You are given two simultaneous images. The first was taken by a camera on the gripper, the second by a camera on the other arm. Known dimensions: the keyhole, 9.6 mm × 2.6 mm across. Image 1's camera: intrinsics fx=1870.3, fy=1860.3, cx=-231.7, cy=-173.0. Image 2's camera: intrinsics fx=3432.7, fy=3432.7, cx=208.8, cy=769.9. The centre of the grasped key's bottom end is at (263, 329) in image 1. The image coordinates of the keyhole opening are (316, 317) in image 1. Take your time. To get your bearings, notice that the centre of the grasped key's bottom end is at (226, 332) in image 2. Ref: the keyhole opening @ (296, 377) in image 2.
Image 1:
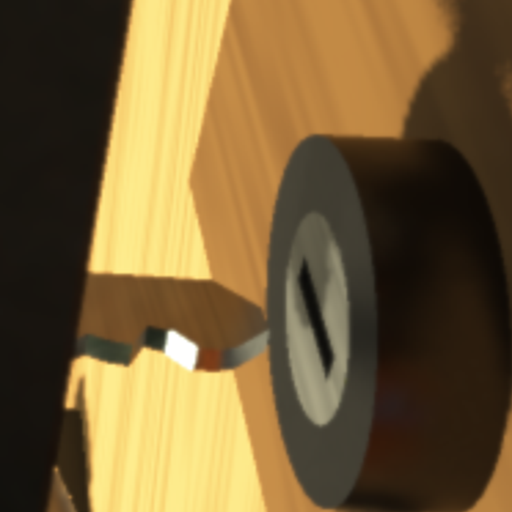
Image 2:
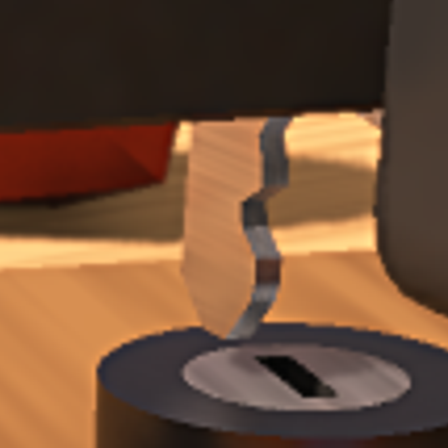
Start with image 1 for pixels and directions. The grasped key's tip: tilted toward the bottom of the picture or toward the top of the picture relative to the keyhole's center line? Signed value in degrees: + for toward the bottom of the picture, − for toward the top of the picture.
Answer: +1

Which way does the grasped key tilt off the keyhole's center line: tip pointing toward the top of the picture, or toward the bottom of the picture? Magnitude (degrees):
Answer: 1° down

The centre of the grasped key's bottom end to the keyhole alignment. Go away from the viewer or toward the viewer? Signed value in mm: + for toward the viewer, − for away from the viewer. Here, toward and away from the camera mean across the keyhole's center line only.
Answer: +4.7

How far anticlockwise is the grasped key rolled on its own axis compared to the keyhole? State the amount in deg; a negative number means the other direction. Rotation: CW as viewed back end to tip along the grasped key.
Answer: +12
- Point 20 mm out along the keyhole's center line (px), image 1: (39, 305)
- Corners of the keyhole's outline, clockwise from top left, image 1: (305, 254), (335, 357), (327, 382), (298, 279)
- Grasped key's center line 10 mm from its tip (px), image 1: (130, 320)
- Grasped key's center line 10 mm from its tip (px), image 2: (238, 182)
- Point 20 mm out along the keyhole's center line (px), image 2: (311, 72)
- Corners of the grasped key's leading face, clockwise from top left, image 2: (202, 328), (228, 326), (250, 336), (224, 339)
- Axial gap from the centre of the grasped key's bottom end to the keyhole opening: 2.6 mm
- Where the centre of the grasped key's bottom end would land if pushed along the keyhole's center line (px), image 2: (224, 370)
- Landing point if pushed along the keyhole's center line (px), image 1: (297, 330)
